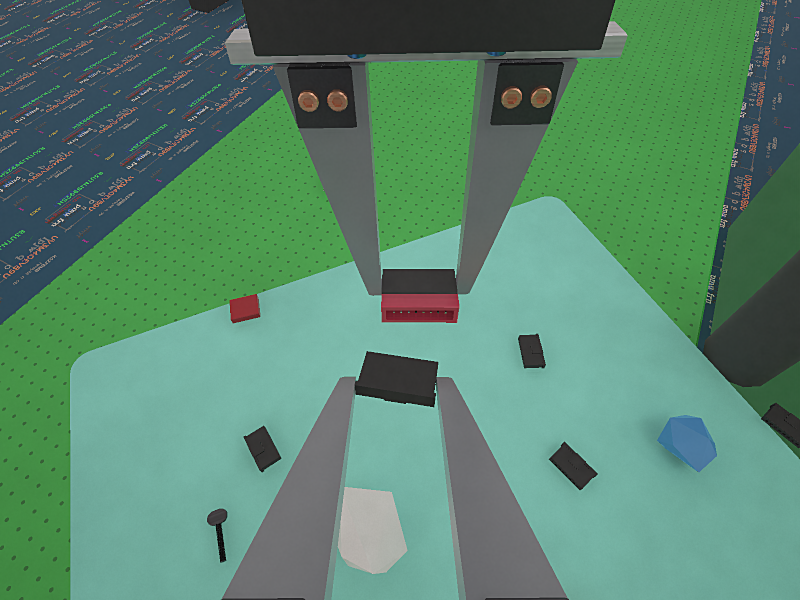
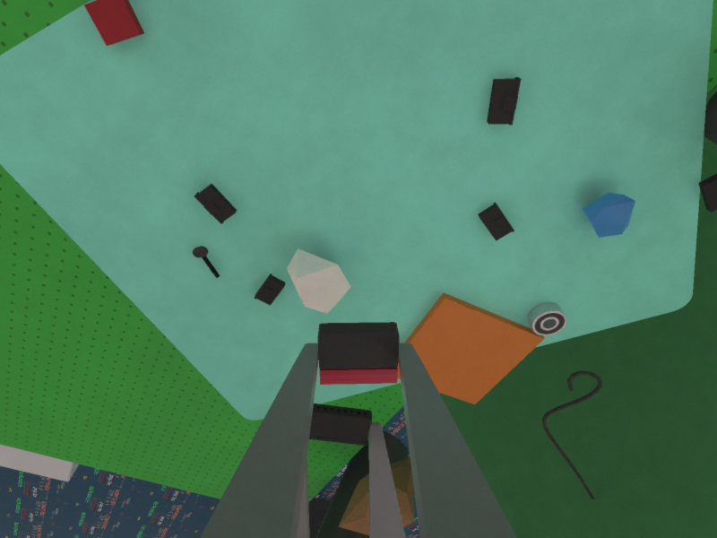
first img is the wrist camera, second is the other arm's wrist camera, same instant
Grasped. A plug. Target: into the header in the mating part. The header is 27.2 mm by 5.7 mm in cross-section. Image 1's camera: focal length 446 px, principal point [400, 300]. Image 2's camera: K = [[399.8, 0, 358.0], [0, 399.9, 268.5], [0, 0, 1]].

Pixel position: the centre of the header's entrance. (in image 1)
[419, 315]
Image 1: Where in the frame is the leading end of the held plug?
[402, 360]
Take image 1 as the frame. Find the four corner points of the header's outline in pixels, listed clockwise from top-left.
[386, 310], [454, 310], [452, 320], [386, 319]
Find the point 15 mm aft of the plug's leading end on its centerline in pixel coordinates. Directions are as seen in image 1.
[394, 394]
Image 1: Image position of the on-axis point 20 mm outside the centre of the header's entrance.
[421, 354]
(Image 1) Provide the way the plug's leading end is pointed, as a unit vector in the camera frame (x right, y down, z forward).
[0.18, -0.69, 0.70]
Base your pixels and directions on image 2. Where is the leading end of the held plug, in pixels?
[342, 410]
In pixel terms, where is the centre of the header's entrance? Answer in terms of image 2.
[358, 376]
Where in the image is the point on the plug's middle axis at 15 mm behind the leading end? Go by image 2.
[336, 435]
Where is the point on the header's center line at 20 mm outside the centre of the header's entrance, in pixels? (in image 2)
[358, 413]
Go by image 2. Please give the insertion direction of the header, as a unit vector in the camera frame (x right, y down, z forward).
[0.00, -0.91, -0.41]
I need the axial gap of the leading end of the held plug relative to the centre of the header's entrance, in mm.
20.8 mm
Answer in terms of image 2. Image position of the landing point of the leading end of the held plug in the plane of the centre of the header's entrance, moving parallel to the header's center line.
[341, 373]
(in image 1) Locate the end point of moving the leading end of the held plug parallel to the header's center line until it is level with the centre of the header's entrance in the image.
[401, 319]
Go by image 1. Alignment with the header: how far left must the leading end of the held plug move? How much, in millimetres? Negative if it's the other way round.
-7.3
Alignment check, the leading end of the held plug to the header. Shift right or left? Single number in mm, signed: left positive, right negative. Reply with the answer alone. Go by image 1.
-7.3
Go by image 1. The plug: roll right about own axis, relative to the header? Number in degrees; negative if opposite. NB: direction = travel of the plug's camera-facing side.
0.0
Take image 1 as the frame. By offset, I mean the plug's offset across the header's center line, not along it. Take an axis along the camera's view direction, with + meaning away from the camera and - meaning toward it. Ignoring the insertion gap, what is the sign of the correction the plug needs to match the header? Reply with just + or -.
-
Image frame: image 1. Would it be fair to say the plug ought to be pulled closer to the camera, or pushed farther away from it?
pulled
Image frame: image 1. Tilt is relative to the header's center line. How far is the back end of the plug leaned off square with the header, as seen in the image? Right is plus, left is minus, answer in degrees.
-10.5°
